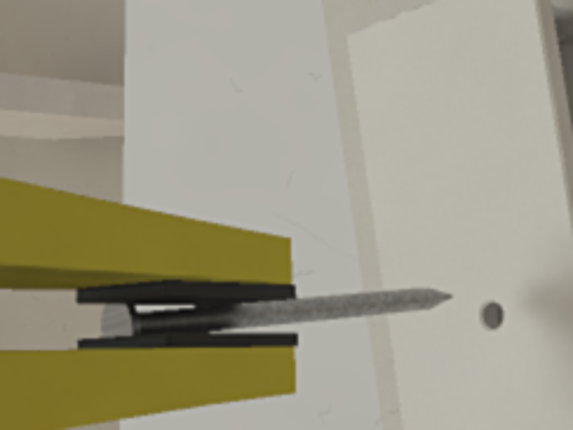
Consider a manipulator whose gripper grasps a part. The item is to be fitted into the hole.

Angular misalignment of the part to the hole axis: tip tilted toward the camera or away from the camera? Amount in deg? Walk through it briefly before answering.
If it were straight, the part would be seen about 39° from end-on
It's seen about 47° from end-on
Its rear end leans 47 - 39 = 8° away from the camera, so its tip points toward the camera
Answer: toward, 8°

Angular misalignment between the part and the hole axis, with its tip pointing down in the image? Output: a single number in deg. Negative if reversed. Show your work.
Tip at [451, 296]
30 mm back along its center line: [259, 314]
If it were straight, that would be at [284, 302]
The difference has a component of 10.1 px down in the image
At about 8.81 px/mm, that's 10.1 / 8.81 = 1.1 mm
Its rear end leans asin(1.1 / 30) = 2° that way, so its tip points up in the image
Answer: -2

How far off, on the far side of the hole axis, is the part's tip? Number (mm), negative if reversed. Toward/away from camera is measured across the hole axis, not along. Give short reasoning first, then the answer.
Tip at [451, 296], hole at [491, 315]
Gap along the axis ≈ 9.7 mm
Pushed straight in, it lands at [497, 294]
Its miss has a component of 6.6 px toward the camera
Scale that way ≈ 5.92 px/mm
Offset = 6.6 / 5.92 = 1.1 mm
Answer: -1.1

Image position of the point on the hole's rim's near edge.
[502, 315]

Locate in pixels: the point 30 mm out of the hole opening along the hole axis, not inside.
[338, 324]

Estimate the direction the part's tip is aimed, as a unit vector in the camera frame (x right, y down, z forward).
[0.72, -0.04, 0.70]
